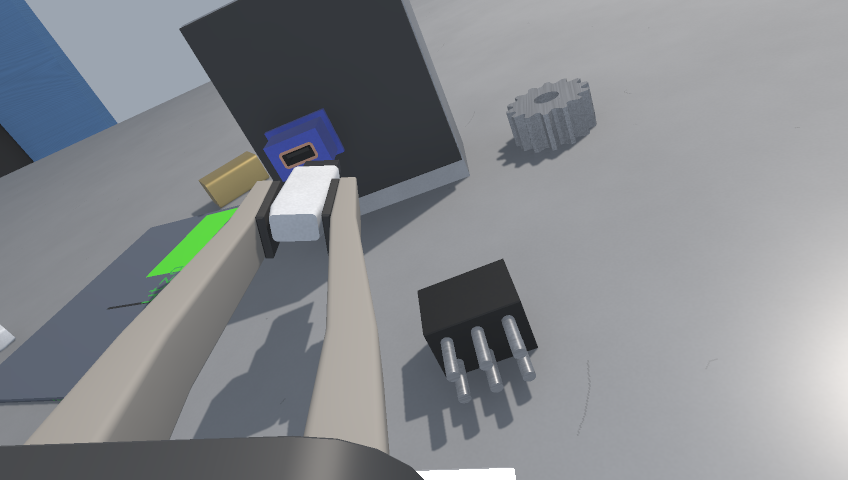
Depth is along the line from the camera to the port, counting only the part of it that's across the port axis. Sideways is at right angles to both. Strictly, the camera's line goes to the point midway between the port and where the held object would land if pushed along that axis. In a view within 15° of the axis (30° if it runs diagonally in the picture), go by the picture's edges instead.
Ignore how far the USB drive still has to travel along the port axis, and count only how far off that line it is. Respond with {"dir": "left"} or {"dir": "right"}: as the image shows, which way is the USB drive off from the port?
{"dir": "right"}
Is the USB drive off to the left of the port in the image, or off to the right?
It's off to the right.
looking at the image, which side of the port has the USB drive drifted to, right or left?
right
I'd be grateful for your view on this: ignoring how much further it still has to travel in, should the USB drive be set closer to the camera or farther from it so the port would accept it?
farther
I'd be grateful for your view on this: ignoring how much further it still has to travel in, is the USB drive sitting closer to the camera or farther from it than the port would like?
closer
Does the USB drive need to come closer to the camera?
No.
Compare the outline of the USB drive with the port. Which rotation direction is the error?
Clockwise
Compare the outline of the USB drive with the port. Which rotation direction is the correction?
Counterclockwise
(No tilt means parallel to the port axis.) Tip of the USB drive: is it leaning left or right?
Right.
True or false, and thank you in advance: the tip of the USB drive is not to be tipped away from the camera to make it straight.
True
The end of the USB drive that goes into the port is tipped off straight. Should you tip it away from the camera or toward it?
toward
